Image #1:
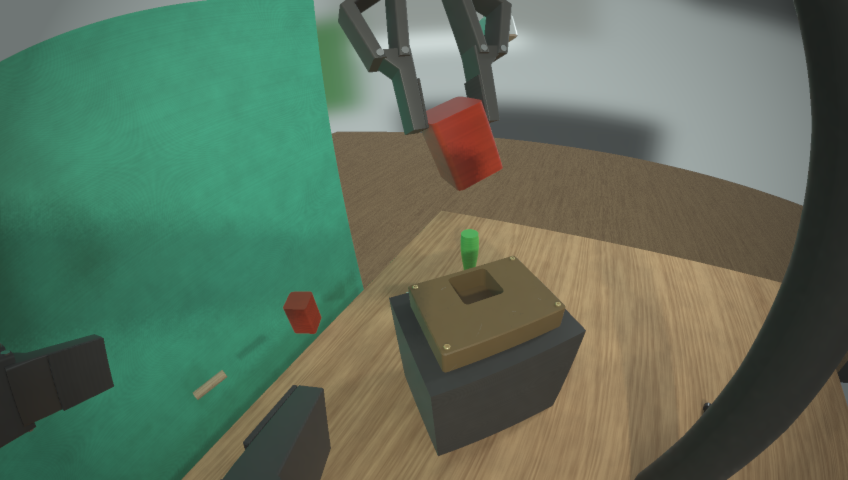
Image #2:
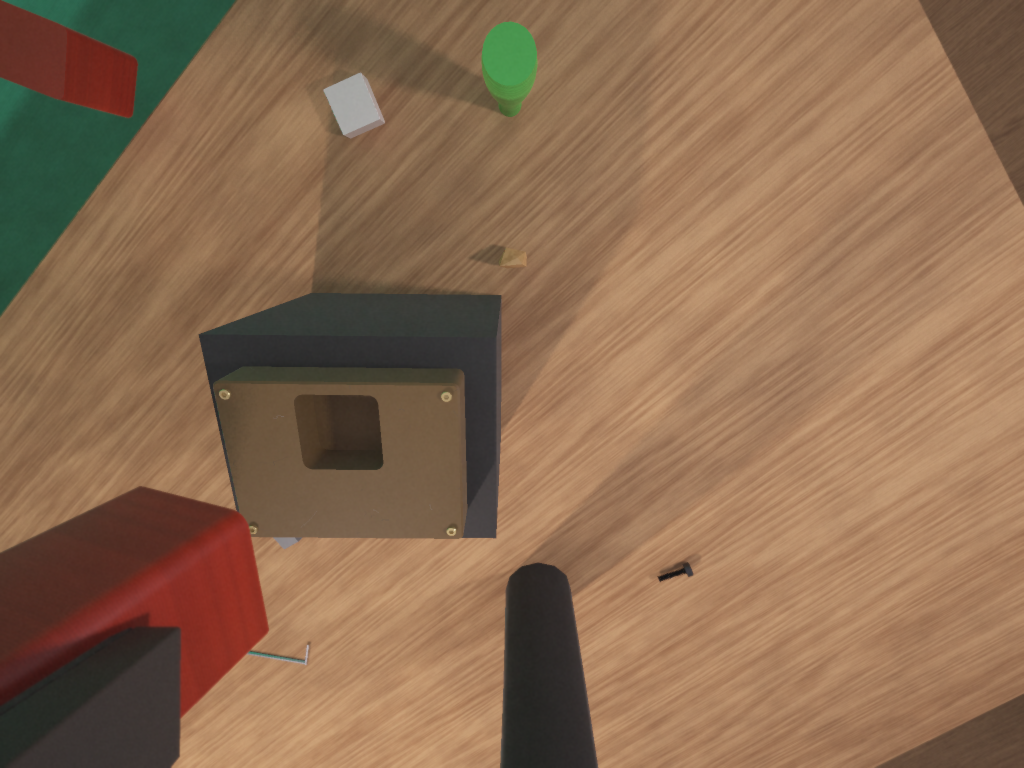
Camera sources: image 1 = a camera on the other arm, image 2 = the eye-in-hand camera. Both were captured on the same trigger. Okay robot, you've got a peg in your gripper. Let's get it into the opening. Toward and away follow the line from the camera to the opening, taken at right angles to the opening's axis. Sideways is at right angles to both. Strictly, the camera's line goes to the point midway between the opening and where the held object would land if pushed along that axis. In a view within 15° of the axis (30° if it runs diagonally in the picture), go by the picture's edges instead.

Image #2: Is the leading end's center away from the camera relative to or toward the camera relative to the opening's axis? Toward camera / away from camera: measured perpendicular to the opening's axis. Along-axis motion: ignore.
Toward
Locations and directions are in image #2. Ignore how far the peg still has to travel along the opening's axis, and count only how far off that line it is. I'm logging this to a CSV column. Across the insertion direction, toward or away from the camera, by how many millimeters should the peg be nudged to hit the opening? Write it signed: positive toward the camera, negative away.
-8.3
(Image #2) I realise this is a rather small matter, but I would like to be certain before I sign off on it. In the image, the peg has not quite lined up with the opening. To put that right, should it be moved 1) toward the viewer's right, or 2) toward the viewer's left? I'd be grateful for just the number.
1
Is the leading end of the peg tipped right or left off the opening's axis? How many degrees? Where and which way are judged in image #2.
Right, 15°
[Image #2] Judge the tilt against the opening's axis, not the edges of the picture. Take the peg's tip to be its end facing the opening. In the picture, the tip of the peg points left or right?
right
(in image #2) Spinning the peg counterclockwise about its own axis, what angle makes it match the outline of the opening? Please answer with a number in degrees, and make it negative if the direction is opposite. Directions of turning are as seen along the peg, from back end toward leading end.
0
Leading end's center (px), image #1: (470, 171)
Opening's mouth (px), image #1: (475, 285)
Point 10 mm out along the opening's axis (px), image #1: (475, 275)
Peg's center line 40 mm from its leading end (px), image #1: (450, 119)
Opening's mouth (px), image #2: (339, 433)
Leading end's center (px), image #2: (201, 561)
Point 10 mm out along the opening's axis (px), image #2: (331, 443)
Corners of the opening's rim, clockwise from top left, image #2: (292, 394), (377, 395), (384, 470), (303, 469)
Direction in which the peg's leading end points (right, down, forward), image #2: [0.32, -0.30, 0.90]
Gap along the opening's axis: 93.4 mm
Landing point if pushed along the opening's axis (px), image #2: (337, 410)
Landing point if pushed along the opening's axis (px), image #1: (470, 277)
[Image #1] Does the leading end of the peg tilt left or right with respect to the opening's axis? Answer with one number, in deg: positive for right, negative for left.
17
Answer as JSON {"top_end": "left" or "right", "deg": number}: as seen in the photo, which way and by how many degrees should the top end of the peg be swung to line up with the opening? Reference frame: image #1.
{"top_end": "right", "deg": 17}
